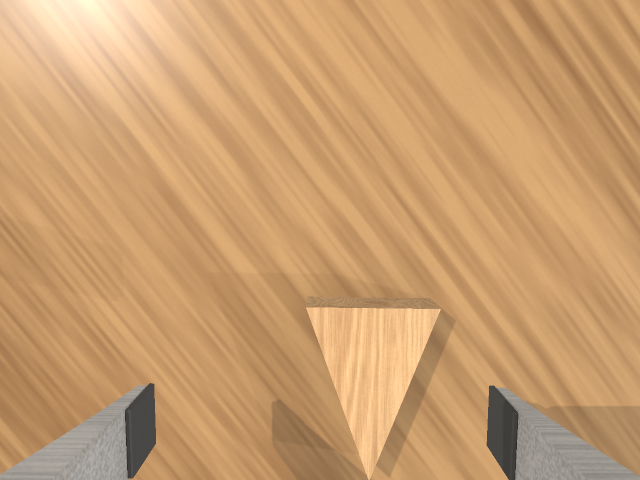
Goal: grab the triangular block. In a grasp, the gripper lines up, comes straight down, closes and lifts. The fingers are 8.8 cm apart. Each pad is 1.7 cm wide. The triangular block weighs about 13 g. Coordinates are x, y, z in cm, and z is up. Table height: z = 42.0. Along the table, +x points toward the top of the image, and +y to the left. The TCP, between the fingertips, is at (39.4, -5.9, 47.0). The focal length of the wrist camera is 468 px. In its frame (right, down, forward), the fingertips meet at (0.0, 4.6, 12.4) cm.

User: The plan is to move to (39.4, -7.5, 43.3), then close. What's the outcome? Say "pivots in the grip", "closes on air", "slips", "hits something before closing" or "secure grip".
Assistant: secure grip

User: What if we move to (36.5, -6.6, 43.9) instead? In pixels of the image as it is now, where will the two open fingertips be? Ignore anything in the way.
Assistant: (211, 454) and (473, 456)

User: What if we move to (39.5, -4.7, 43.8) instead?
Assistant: (153, 365) and (417, 367)

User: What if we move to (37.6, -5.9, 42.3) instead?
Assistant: (202, 401) and (441, 402)

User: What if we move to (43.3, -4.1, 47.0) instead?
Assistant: (78, 269) and (420, 271)
